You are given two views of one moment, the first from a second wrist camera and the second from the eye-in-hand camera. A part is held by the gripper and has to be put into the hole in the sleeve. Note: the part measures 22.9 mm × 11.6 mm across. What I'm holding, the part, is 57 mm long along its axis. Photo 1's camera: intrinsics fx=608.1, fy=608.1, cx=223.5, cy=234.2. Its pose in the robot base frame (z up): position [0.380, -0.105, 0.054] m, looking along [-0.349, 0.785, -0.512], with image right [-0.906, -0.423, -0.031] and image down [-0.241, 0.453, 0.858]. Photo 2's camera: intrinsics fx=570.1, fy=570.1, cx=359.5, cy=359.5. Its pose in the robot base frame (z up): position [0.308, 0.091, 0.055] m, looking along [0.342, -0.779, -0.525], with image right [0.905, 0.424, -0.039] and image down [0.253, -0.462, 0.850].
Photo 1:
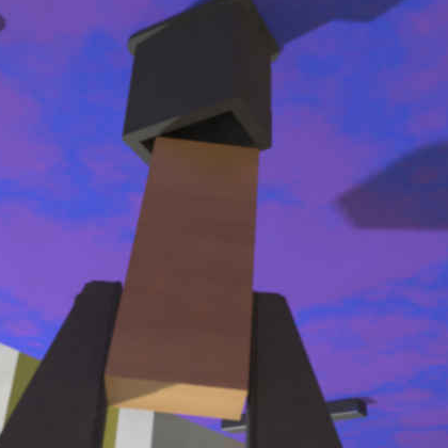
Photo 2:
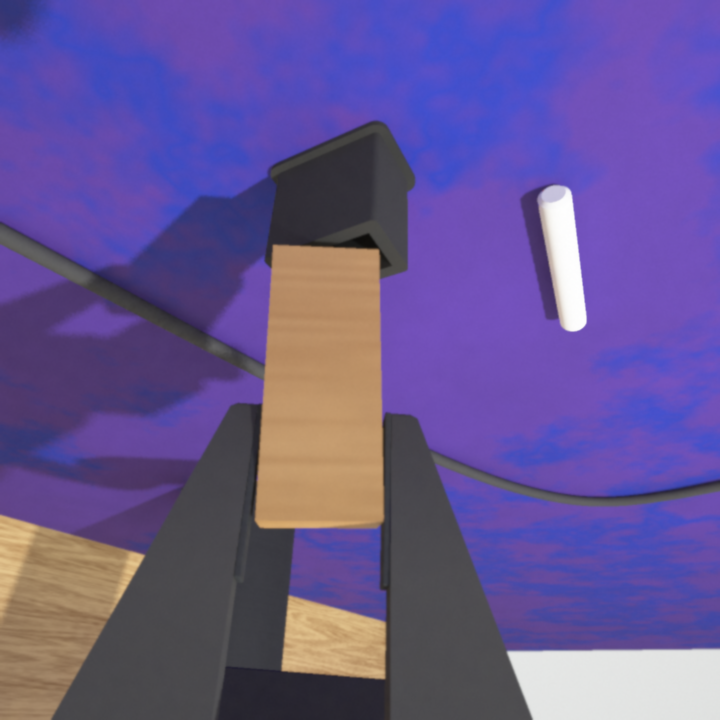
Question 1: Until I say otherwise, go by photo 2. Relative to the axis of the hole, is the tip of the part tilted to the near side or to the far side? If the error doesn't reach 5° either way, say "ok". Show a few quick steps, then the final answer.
If it were straight, the part would be seen about 49° from end-on
It's seen about 58° from end-on
Its back end leans 58 - 49 = 9° to the far side, so its tip points to the near side
Answer: near side

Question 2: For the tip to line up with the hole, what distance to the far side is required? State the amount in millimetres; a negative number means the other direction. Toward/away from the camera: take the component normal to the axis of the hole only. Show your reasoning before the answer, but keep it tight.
Photo 2: tip at (325, 261), hole at (336, 264)
Photo 1: tip at (206, 162), hole at (196, 142)
Let g be the gap along the axis, d the offset away from photo 2's camera, and s the offset to the right in photo 2
s ≈ -2.4 mm
In photo 2 it looks -0.4 mm out along the axis: 0.76 g + 0.66 d + 0.01 s = -0.4
In photo 1 it looks 4.3 mm out along the axis: 0.77 g - 0.63 d - 0.01 s = 4.3
Solving: g = 2.6 mm, d = -3.6 mm
Answer: 3.6

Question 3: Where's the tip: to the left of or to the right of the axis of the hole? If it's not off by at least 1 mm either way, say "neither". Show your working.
Tip at (325, 261), hole at (336, 264)
Gap along the axis ≈ 2.5 mm
Pushed straight in, it lands at (326, 253)
Its miss has a component of 10.6 px left
Scale that way ≈ 4.34 px/mm
Offset = 10.6 / 4.34 = 2.4 mm
Answer: left

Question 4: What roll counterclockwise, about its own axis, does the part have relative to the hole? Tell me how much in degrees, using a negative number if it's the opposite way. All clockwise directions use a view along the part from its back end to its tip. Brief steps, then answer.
Across its tip, its midline runs from (274, 259) to (376, 263)
Matched to the hole, that would run from (284, 274) to (371, 248)
So it's rolled about 33° clockwise
Answer: -33

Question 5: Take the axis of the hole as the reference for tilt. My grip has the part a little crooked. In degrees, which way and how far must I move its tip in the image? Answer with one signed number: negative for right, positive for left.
-3°

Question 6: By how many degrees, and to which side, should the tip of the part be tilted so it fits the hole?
3° to the right
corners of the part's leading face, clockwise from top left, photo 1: (156, 136), (259, 149), (252, 185), (155, 174)
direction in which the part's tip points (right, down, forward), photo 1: [0.07, -0.76, 0.64]
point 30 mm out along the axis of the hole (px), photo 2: (327, 375)
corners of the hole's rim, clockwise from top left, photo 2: (280, 263), (368, 232), (392, 265), (307, 292)
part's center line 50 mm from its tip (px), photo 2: (320, 485)
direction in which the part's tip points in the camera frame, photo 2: [0.00, -0.92, 0.38]
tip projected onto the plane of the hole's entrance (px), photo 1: (206, 153)

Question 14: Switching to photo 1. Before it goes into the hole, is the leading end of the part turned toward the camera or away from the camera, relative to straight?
away

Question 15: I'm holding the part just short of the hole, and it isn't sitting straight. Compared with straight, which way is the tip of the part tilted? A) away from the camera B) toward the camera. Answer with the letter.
A

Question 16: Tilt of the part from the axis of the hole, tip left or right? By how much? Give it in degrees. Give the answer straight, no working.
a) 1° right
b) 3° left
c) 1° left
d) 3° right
d

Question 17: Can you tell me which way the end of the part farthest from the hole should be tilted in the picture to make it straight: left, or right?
Right
